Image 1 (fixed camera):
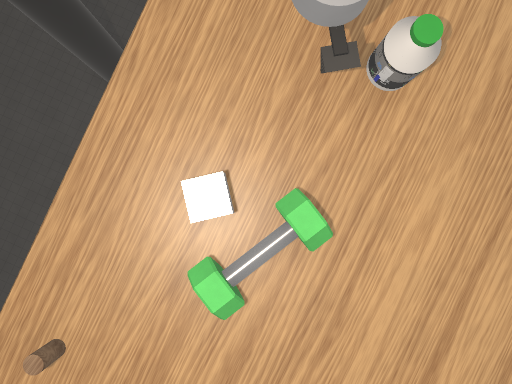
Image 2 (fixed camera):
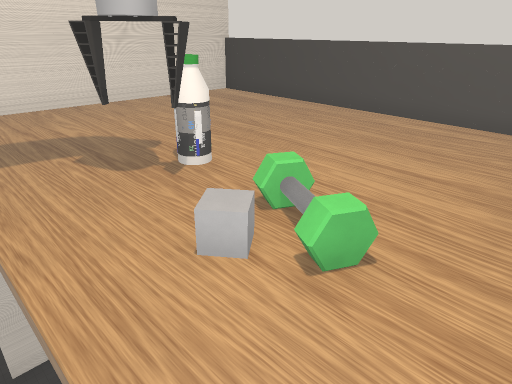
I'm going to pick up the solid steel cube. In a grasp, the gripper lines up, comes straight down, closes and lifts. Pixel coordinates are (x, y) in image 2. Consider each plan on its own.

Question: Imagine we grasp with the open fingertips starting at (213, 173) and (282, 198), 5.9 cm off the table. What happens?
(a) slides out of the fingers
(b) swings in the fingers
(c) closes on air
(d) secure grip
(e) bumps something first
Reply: c

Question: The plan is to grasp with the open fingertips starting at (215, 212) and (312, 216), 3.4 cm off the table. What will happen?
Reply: A finger hits the solid steel cube on the way in.

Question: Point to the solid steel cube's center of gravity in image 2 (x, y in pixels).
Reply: (226, 221)

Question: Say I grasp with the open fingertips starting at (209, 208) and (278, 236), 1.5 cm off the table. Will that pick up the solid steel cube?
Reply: No.

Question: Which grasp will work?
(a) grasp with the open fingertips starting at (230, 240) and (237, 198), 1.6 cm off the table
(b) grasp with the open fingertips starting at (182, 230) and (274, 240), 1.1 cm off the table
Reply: (b)

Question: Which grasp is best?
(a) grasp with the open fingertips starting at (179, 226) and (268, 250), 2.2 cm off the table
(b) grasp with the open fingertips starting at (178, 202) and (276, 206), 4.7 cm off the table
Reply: (b)

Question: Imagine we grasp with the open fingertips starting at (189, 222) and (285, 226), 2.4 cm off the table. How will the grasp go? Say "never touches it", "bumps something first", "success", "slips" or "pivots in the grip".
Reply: success

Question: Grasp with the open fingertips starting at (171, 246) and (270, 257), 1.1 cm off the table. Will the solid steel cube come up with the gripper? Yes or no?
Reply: No

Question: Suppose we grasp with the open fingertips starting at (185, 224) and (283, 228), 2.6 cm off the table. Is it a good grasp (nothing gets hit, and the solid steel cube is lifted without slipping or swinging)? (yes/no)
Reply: yes

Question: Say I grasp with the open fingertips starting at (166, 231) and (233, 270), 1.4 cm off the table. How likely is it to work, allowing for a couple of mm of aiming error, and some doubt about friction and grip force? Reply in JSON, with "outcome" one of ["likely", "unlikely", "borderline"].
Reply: {"outcome": "unlikely"}
